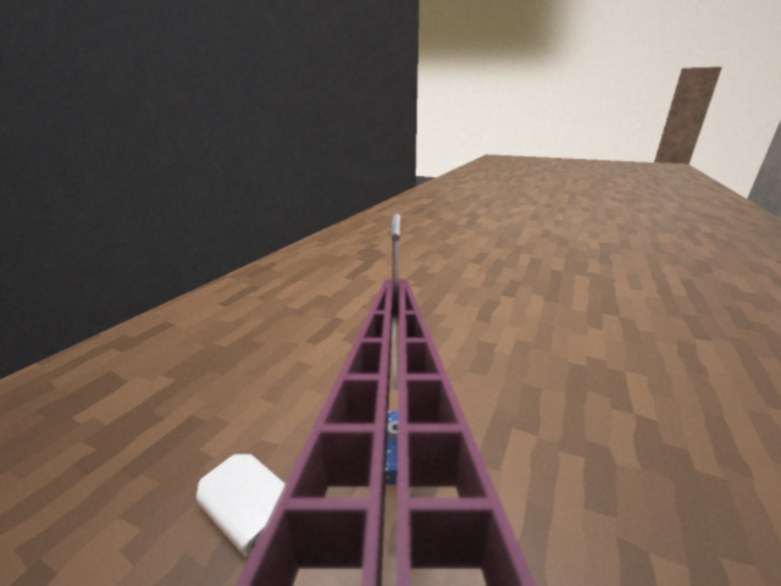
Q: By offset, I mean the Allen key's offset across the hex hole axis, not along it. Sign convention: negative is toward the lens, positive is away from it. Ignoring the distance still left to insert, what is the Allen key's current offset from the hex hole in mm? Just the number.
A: 3.7
